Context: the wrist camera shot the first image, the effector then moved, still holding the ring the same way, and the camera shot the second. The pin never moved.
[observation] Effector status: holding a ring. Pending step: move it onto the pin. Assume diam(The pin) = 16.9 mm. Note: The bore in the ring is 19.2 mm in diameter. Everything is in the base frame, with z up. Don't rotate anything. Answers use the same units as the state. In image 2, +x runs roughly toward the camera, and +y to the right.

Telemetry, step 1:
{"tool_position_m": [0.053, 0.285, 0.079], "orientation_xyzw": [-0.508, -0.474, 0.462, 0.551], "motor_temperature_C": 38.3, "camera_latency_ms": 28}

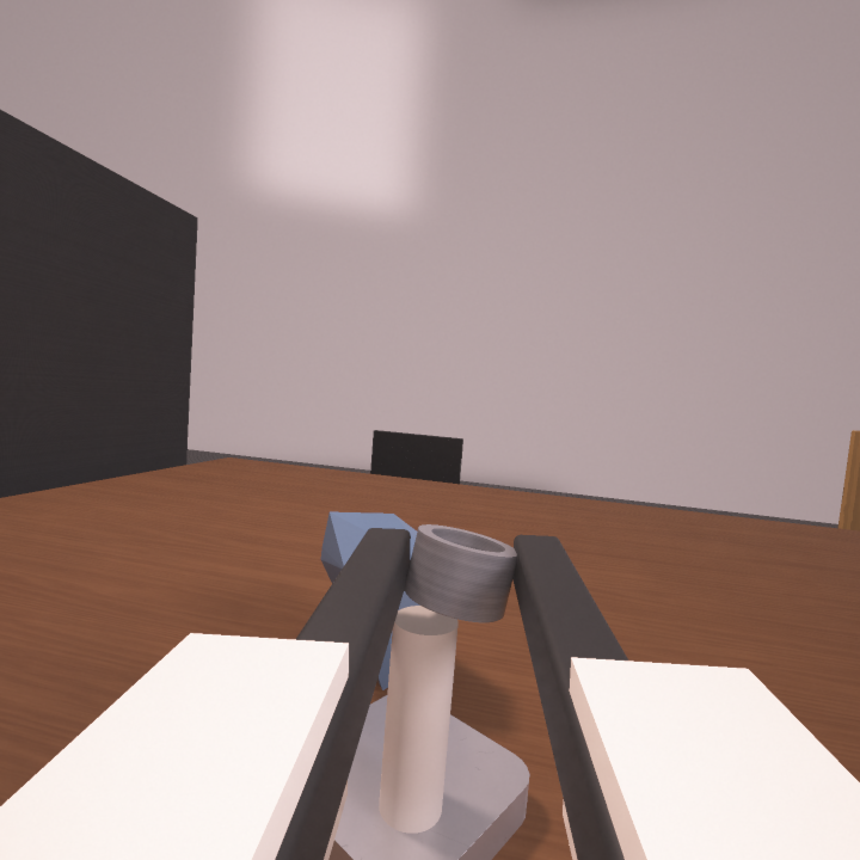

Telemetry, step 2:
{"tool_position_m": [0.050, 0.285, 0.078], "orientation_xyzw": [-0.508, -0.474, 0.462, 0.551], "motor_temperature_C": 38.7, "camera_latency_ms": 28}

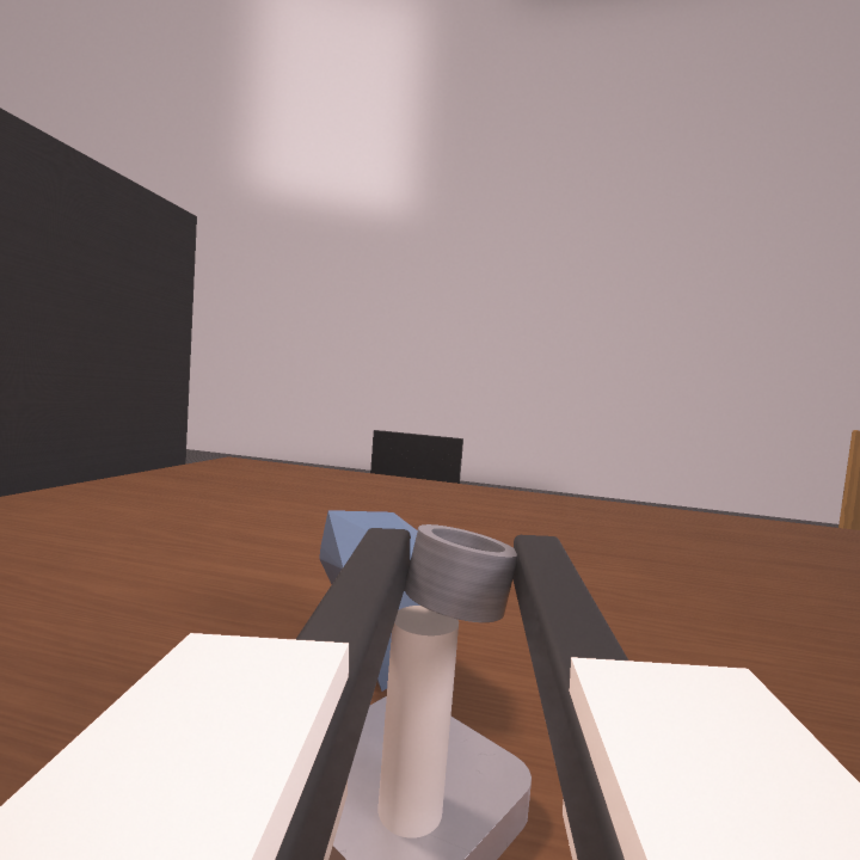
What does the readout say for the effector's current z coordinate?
0.078
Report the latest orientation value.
[-0.508, -0.474, 0.462, 0.551]
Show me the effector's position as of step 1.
[0.053, 0.285, 0.079]
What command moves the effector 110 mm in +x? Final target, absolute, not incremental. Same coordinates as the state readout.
[0.160, 0.285, 0.078]
